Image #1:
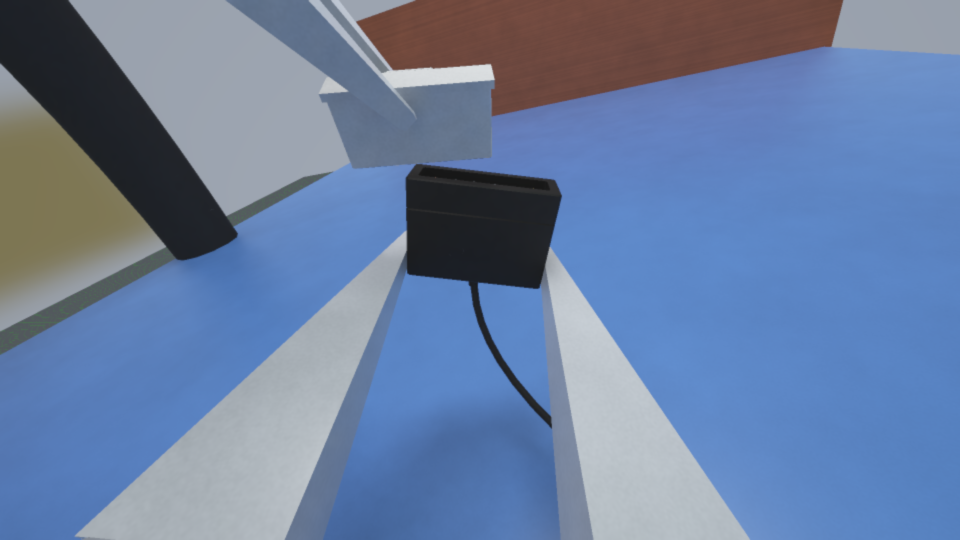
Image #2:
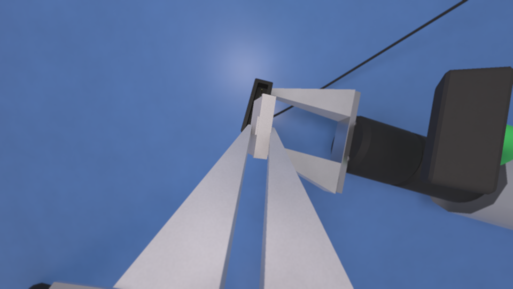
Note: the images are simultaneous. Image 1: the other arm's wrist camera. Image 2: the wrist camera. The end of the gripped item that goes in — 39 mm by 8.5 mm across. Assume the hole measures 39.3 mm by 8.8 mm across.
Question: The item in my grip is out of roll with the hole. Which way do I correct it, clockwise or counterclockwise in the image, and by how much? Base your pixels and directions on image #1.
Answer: Clockwise, by 7.7°.
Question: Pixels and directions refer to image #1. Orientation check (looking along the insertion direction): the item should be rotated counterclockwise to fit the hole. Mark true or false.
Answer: False
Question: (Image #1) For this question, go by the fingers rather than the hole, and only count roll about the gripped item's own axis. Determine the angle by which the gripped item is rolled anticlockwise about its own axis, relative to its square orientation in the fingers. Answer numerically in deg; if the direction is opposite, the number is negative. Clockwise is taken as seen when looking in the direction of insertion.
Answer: -1.6
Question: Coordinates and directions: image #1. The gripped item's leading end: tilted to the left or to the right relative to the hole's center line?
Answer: Right
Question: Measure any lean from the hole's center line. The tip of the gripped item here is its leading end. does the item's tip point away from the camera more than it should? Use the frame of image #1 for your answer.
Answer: yes
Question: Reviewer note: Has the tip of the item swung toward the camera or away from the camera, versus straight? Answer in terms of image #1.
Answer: The tip has swung 18.4° away from the camera.
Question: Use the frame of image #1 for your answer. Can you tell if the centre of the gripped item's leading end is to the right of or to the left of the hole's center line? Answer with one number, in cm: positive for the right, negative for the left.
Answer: -1.86
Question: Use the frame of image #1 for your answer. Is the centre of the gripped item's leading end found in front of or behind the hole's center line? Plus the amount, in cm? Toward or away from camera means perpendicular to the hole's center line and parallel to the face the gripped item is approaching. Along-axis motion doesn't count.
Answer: In front, 0.20 cm
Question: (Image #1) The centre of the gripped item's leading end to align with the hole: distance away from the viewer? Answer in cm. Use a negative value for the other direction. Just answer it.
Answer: 0.20
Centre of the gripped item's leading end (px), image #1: (423, 155)
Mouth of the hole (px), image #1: (485, 178)
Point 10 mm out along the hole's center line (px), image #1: (488, 144)
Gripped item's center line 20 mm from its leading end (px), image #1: (408, 81)
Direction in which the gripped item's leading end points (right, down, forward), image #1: [0.04, 0.62, 0.78]
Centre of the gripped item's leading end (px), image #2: (255, 127)
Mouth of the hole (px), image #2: (257, 106)
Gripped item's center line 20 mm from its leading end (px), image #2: (264, 126)
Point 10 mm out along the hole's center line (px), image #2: (257, 101)
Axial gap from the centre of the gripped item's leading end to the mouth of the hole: 0.58 cm
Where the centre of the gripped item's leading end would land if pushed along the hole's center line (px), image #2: (255, 129)
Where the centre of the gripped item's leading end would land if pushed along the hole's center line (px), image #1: (422, 175)
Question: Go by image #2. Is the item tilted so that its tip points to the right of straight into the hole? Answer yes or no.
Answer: no
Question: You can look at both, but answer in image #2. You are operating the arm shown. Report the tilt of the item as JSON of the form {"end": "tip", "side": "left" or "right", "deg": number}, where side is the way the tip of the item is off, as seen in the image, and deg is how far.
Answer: {"end": "tip", "side": "left", "deg": 16.6}
